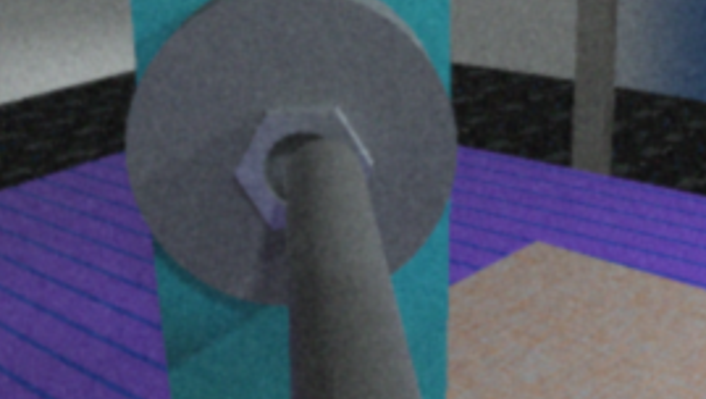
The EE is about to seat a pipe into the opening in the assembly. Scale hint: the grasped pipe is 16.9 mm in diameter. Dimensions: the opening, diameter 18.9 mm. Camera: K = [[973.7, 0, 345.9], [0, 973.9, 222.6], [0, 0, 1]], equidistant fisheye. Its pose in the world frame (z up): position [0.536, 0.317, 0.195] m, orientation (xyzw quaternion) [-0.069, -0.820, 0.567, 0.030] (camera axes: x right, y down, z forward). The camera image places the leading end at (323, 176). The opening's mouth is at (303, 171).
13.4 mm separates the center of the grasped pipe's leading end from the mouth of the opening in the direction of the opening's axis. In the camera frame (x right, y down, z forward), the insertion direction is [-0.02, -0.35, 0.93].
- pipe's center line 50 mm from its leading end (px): (336, 270)
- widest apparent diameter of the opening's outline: 81 px
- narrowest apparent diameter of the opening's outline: 77 px
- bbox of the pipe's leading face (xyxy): [285, 139, 362, 212]
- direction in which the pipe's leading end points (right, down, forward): [-0.07, -0.36, 0.93]
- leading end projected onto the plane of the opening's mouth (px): (323, 158)
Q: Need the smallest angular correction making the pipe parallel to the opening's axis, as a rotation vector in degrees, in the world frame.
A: [1, 0, -3]
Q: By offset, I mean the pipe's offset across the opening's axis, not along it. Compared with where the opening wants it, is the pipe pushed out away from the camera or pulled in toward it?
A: Pulled in
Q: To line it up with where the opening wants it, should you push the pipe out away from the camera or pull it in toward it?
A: Push out
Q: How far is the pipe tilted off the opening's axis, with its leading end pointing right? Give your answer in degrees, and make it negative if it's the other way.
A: -3
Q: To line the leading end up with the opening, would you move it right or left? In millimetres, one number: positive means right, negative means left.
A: -4.6
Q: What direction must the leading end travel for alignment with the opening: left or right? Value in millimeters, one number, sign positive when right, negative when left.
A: -4.6
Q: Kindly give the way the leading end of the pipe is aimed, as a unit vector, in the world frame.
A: [-0.08, -1.00, 0.01]
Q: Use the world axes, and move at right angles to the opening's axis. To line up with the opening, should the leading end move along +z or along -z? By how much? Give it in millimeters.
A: -z, 3.0 mm
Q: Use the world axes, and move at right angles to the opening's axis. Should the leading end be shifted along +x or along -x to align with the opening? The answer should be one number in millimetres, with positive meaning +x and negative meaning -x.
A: 4.8
